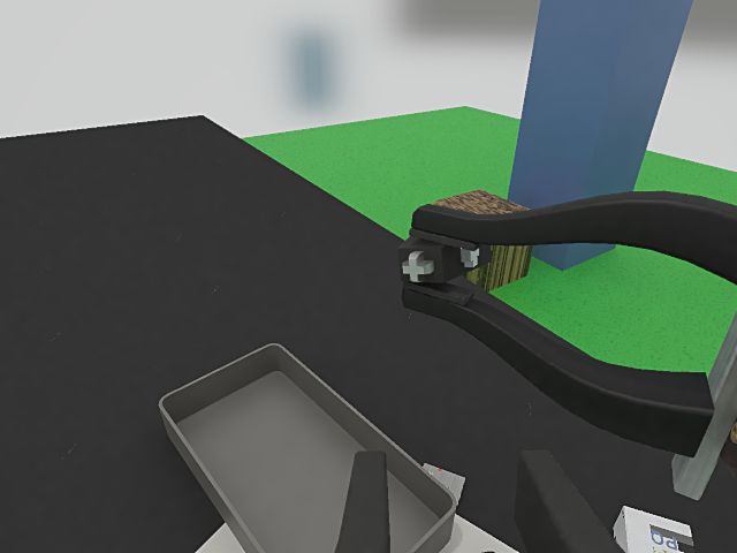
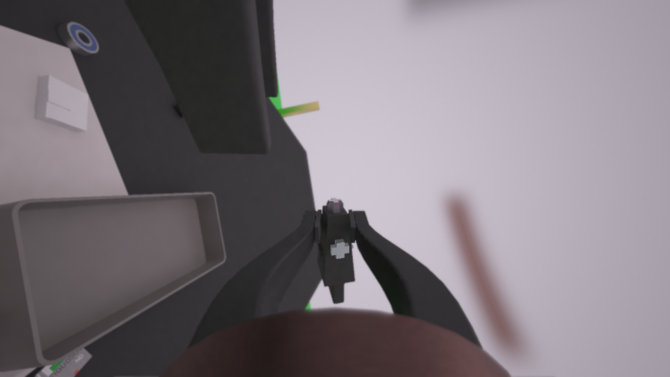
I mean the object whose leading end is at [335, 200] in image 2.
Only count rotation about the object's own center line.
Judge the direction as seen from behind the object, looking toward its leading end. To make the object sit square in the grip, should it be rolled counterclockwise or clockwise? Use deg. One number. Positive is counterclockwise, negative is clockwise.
+14

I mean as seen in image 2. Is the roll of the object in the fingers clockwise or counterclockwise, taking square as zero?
Counterclockwise
